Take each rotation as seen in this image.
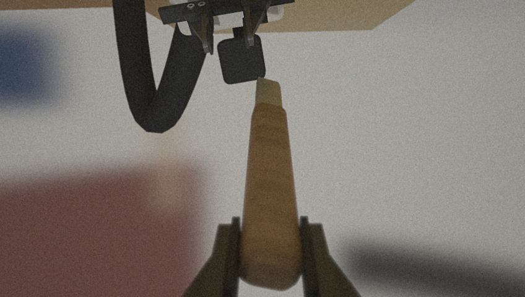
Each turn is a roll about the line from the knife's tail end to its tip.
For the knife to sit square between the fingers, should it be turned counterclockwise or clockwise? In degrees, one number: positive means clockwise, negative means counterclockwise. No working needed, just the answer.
-17
